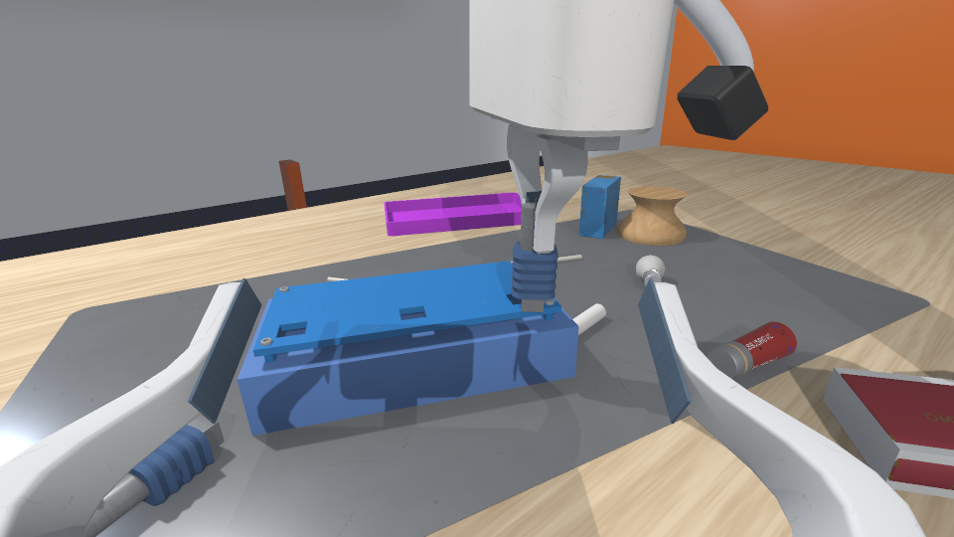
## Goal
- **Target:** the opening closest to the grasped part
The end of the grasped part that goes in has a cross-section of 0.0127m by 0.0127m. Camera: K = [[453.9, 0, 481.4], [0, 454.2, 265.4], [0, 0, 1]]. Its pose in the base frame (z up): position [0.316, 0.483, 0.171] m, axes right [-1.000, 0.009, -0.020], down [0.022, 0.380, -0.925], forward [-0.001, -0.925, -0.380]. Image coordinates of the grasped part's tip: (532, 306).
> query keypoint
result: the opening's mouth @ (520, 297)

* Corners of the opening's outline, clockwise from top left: (506, 294), (527, 291), (536, 301), (513, 304)
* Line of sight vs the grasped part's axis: 61°
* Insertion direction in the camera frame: [0.02, 0.92, 0.38]

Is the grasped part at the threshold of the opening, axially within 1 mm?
Yes
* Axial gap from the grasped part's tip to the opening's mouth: 0.5 mm
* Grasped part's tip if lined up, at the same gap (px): (520, 297)
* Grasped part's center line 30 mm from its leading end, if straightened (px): (533, 259)
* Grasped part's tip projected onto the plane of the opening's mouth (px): (532, 307)

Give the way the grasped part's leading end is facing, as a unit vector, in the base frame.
[0.03, -0.03, -1.00]

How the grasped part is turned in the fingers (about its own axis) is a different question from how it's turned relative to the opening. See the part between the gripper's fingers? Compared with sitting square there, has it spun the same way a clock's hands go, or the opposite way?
It has spun the same way as a clock's hands, by 19°.

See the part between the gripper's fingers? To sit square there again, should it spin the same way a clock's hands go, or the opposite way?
It should spin the opposite way to a clock's hands, by 19°.

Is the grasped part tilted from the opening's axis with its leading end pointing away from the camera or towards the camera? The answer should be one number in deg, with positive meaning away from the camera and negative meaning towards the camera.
+1

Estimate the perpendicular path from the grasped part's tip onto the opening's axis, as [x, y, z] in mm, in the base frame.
[5.4, -13.2, 0.0]

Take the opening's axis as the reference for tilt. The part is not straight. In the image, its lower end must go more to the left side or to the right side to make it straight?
right

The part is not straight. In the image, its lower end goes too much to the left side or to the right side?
left

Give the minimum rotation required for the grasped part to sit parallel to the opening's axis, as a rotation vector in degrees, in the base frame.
[1, 2, 0]

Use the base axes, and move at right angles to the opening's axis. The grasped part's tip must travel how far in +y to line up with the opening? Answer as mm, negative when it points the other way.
-13.2

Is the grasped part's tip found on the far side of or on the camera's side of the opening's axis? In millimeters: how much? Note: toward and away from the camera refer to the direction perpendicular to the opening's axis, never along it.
Camera's side, 12.5 mm

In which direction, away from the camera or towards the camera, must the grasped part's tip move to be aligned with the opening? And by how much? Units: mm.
Away, 12.5 mm

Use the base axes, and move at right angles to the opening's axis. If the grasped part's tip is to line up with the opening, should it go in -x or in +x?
+x
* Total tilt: 2°
